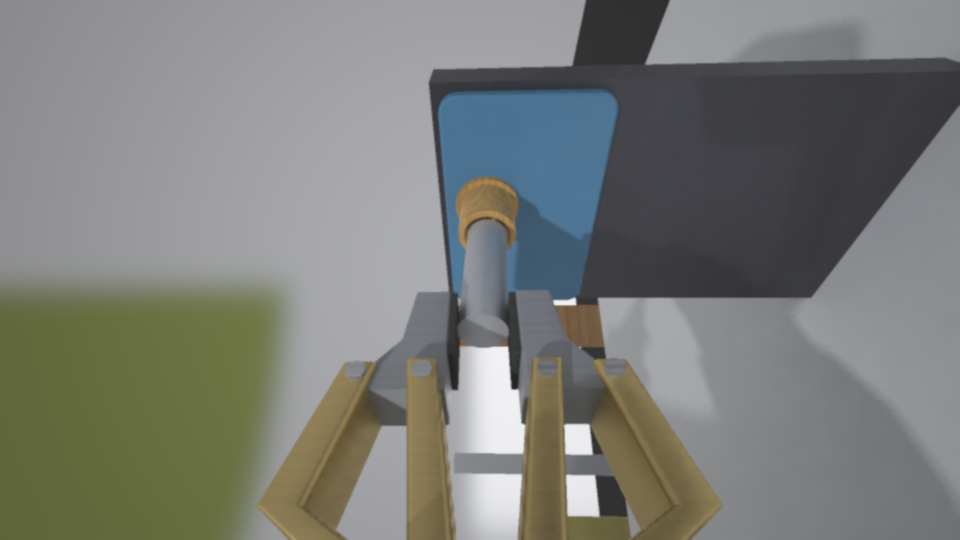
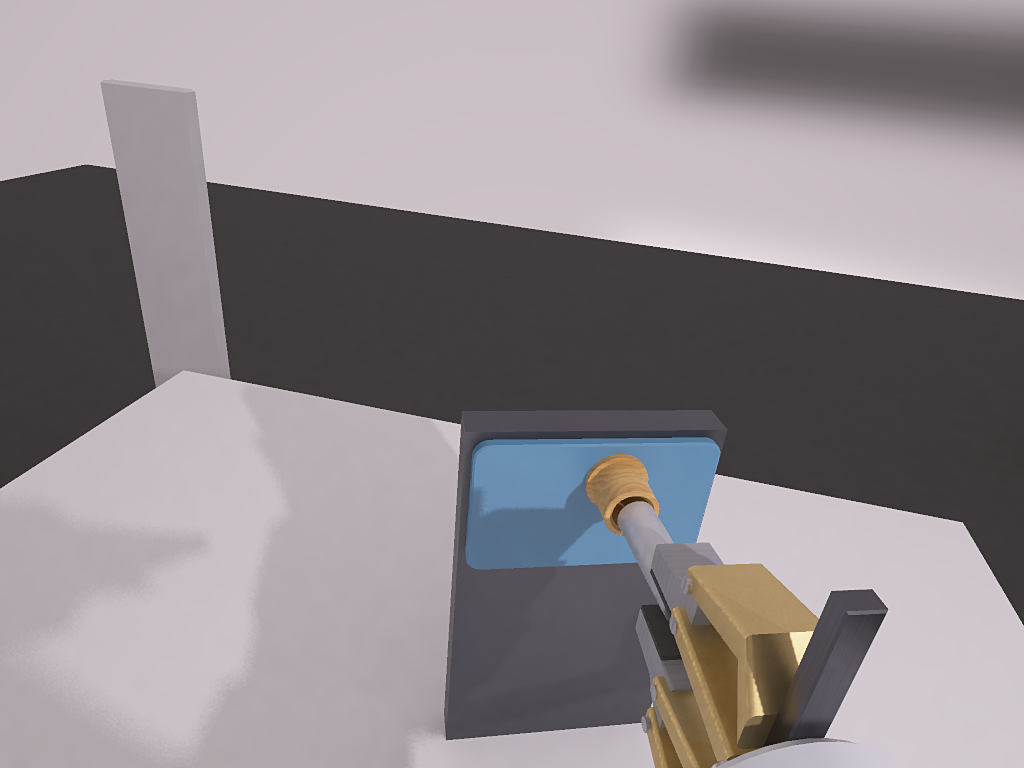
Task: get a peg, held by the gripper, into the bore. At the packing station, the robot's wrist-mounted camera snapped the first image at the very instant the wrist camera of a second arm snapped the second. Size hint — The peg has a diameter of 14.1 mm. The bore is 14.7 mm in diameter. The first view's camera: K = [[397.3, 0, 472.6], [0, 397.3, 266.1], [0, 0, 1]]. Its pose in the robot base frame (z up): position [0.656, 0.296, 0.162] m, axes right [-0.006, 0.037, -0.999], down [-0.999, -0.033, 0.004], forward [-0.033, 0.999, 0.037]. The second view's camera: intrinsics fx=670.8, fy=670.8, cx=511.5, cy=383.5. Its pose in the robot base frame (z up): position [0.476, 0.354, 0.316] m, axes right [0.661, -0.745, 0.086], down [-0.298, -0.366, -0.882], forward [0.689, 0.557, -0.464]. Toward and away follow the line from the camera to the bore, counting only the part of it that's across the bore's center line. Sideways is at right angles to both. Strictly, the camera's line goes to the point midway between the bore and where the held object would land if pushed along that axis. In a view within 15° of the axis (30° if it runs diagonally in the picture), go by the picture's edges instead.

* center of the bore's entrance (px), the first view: (487, 235)
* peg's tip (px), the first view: (487, 235)
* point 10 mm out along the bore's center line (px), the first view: (487, 253)
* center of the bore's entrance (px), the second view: (632, 514)
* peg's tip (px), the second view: (635, 516)
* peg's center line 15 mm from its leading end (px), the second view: (650, 543)
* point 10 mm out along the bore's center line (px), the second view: (640, 532)
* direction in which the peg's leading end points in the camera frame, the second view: [-0.18, -0.45, 0.88]
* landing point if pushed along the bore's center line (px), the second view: (634, 514)
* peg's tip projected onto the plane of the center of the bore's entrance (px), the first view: (487, 233)

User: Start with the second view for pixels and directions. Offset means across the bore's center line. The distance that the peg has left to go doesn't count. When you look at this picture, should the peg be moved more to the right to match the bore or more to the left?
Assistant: left

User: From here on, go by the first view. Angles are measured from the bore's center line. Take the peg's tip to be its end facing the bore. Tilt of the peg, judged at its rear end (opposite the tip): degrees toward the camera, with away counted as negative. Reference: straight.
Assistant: 2°

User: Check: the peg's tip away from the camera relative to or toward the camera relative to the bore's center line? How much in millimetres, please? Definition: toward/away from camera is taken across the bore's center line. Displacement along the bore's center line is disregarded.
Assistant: toward, 0.9 mm

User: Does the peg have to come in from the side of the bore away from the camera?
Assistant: No
